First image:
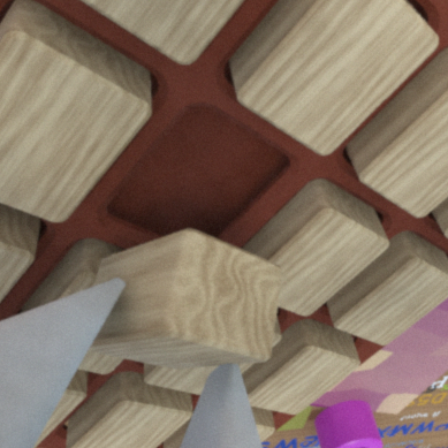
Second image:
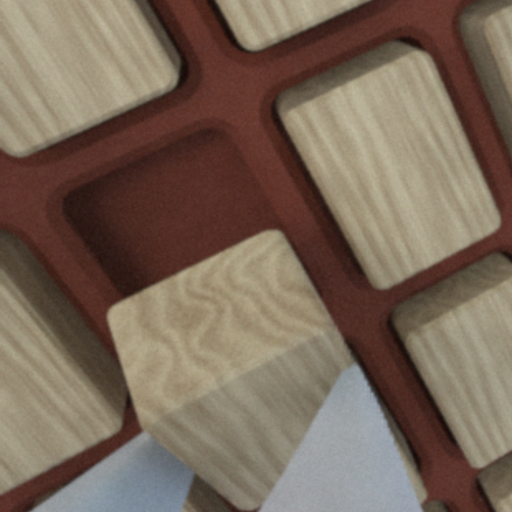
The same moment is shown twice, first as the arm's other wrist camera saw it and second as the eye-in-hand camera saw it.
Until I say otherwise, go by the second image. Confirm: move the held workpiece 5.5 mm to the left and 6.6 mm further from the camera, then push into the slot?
No. That move goes the wrong way. Swing the held workpiece's rear end 14° to the left and 25° nearer to the camera, pivoting on its leading end. Twist it 2° anticlockwise, as seen from its rear end. Shift the held workpiece 5.5 mm to the left and 6.6 mm nearer to the camera. Then push it straight in.
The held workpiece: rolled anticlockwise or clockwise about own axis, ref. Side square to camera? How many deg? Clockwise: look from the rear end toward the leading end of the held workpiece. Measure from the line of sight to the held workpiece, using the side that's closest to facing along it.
anticlockwise, 8°
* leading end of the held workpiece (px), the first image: (191, 261)
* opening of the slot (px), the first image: (200, 192)
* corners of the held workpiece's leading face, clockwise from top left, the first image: (103, 257), (190, 227), (281, 266), (192, 287)
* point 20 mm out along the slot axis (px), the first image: (207, 248)
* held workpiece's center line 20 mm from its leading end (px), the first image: (173, 345)
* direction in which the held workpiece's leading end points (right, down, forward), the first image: [0.08, -0.91, 0.42]
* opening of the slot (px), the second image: (201, 259)
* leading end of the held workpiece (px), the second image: (238, 326)
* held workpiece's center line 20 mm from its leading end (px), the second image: (278, 419)
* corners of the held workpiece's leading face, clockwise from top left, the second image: (108, 307), (272, 227), (338, 341), (210, 410)
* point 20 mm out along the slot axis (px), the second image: (201, 301)
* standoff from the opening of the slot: 16.2 mm
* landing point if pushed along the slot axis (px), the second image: (235, 291)
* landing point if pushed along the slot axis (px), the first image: (187, 216)
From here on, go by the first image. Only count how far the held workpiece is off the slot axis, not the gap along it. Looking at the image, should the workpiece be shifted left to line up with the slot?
No
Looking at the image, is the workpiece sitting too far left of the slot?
Yes
